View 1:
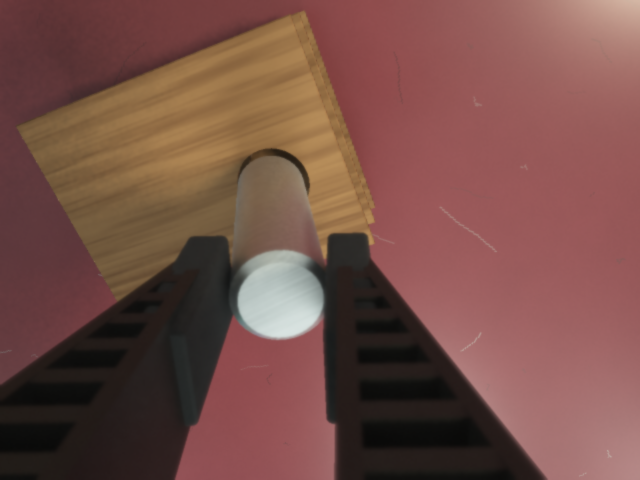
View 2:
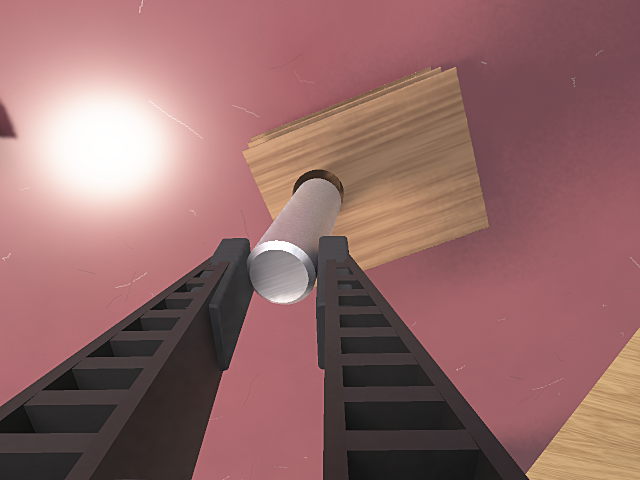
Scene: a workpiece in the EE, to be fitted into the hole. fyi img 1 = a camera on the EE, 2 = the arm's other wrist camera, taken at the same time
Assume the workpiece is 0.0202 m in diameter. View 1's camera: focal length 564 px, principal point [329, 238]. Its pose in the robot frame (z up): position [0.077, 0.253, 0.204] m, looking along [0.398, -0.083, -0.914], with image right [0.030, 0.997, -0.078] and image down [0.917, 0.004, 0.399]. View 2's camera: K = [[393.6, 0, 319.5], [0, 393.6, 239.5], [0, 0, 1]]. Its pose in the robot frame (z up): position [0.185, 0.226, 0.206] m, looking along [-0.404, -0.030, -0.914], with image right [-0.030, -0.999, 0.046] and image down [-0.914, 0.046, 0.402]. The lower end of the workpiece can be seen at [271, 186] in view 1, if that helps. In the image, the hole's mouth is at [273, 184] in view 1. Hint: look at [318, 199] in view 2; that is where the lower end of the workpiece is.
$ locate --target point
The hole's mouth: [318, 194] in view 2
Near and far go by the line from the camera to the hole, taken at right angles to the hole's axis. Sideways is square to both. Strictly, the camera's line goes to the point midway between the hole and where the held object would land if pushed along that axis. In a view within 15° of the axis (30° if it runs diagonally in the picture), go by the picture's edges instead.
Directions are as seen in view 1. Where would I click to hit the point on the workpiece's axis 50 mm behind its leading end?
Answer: [277, 255]
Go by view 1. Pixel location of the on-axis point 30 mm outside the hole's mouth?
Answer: [254, 219]
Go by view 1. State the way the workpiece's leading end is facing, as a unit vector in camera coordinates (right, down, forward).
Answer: [-0.12, -0.40, 0.91]
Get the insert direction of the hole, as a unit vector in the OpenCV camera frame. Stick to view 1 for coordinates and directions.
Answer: [0.08, -0.40, 0.91]
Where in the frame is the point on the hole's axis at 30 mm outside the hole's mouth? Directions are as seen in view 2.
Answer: [321, 218]
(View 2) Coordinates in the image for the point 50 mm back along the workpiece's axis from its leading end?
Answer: [294, 246]
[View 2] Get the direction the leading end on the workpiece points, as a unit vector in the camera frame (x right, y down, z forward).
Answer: [0.15, -0.39, 0.91]
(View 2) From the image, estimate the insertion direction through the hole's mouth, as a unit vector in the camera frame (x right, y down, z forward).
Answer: [-0.05, -0.40, 0.91]
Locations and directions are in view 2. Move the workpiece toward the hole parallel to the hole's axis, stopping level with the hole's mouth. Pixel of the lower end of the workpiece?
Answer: [318, 196]
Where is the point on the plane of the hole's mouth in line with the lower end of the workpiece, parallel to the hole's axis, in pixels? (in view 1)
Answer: [273, 181]
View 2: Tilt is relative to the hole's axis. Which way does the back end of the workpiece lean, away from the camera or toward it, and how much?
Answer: Toward the camera, 2 degrees.
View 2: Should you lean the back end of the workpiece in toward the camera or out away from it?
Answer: away
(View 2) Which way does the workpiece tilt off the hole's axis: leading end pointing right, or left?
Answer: right
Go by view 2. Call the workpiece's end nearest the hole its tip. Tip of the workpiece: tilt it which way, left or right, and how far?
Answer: 11° to the left
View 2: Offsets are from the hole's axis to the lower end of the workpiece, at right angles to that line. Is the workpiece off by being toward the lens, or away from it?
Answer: Away from the lens, 0.9 mm.
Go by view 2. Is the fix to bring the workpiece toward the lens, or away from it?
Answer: Toward the lens, 0.9 mm.
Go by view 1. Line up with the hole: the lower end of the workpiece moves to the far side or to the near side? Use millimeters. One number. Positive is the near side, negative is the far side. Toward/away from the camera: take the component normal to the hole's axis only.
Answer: -0.8
